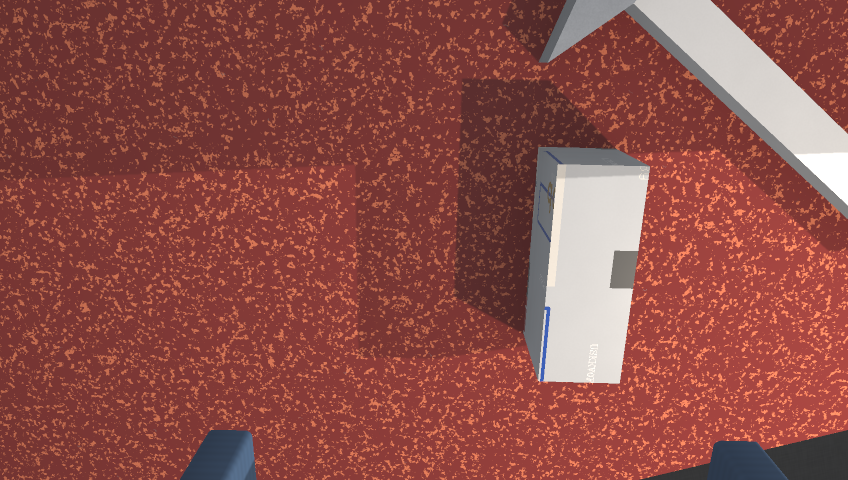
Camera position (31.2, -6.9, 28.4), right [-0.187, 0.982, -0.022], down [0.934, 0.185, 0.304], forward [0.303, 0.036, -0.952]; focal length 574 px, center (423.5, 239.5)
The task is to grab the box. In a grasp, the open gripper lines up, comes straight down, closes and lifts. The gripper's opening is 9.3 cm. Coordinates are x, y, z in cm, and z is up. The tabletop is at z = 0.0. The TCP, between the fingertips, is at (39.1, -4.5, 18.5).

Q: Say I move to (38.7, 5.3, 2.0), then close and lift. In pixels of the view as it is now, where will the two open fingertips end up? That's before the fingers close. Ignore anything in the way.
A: (557, 264) and (750, 267)

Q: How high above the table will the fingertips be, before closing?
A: 2.0 cm

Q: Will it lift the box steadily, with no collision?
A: No.

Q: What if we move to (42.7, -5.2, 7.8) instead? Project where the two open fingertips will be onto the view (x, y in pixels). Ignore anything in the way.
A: (308, 357) and (539, 362)

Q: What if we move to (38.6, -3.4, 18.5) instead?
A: (311, 458) and (766, 469)

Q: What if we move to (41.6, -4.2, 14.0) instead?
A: (303, 433) and (618, 440)

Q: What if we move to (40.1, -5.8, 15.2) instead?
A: (239, 405) and (588, 412)

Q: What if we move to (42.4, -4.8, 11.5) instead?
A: (298, 405) and (571, 411)

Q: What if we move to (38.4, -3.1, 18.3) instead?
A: (328, 444) and (775, 454)
